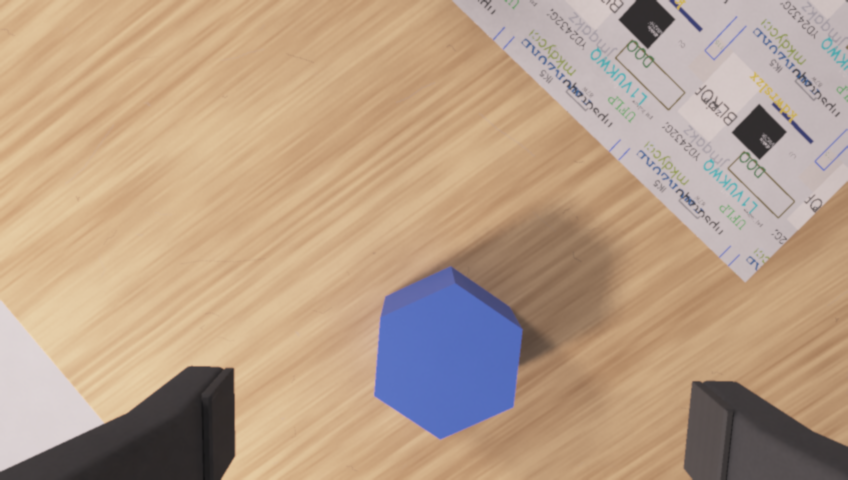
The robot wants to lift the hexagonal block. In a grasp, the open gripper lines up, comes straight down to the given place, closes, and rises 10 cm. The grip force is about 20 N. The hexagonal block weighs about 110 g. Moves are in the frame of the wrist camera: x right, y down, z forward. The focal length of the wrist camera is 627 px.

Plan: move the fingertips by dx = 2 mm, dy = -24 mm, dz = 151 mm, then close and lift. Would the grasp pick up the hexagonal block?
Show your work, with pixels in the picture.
Open fingertips: (342, 265) and (551, 271)
Their height above the table: 22 mm
Way in: clear.
The fingers overlap it by 17 mm from their tips.
They only catch its edge, so the first finger pushes it aside.
Answer: No

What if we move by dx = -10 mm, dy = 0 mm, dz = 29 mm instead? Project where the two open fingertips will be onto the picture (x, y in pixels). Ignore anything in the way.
(229, 380) and (598, 391)

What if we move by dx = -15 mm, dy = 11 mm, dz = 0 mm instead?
(162, 463) and (613, 476)

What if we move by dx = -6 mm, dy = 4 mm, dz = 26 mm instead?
(243, 400) and (620, 411)
